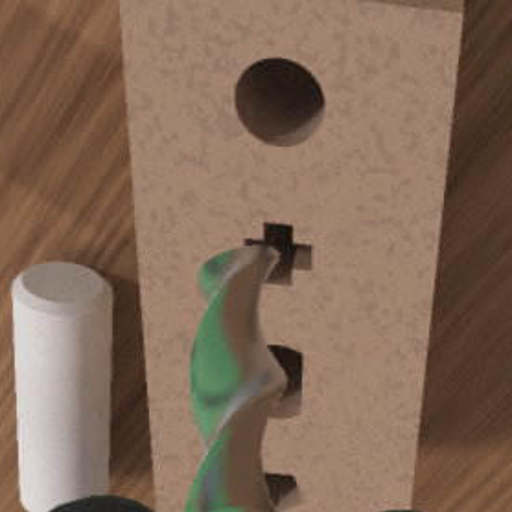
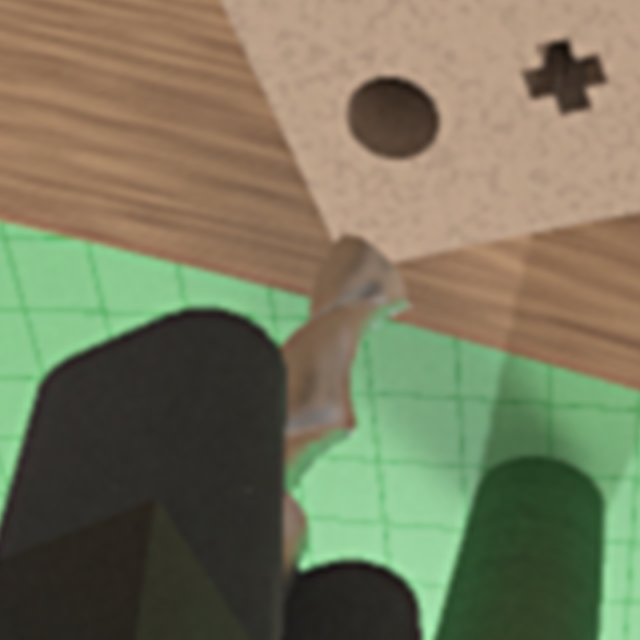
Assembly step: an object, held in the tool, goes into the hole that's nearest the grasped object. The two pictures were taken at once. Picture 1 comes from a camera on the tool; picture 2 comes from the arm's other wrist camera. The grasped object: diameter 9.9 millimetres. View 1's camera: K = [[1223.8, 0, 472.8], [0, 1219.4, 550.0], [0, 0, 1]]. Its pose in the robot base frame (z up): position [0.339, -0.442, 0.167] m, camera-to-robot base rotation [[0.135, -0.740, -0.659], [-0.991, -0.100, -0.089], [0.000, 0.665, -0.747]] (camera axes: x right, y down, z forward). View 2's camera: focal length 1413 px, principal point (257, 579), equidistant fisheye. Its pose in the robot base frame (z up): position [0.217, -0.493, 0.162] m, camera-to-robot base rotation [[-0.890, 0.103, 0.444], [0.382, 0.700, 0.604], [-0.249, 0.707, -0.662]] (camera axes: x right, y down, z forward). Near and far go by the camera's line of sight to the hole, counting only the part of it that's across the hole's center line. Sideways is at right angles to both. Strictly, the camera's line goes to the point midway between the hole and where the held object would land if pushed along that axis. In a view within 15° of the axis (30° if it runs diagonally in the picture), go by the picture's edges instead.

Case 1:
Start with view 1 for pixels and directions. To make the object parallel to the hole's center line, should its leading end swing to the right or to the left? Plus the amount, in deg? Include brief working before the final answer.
Leading end at (238, 265)
30 mm back along its center line: (238, 429)
If it were straight, that would be at (193, 418)
The difference has a component of 46.1 px to the right
At about 10.66 px/mm, that's 46.1 / 10.66 = 4.3 mm
Its back end leans asin(4.3 / 30) = 8° that way, so its leading end points to the left
Answer: right, 8 degrees

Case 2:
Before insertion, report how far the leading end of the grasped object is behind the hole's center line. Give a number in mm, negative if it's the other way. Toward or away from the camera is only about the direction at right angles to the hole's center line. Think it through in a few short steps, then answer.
View 1: leading end at (238, 265), hole at (279, 103)
View 2: leading end at (372, 270), hole at (392, 118)
Let g be the gap along the axis, d the offset away from view 1's camera, and s the offset to the right in view 1
s ≈ 0.8 mm
In view 1 it looks 18.3 mm out along the axis: 0.39 g + 0.92 d - 0.01 s = 18.3
In view 2 it looks 15.5 mm out along the axis: 0.49 g - 0.36 d - 0.8 s = 15.5
Solving: g = 36.3 mm, d = 4.5 mm
Answer: 4.5
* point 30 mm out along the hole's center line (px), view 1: (249, 204)
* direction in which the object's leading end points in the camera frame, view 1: [-0.13, -0.70, 0.70]
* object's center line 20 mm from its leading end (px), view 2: (327, 360)
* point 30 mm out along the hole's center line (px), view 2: (344, 243)
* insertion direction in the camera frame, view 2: [0.25, -0.71, 0.66]
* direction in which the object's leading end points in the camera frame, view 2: [0.27, -0.60, 0.75]
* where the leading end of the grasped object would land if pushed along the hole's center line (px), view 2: (426, 112)
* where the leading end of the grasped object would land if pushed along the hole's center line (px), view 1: (277, 134)
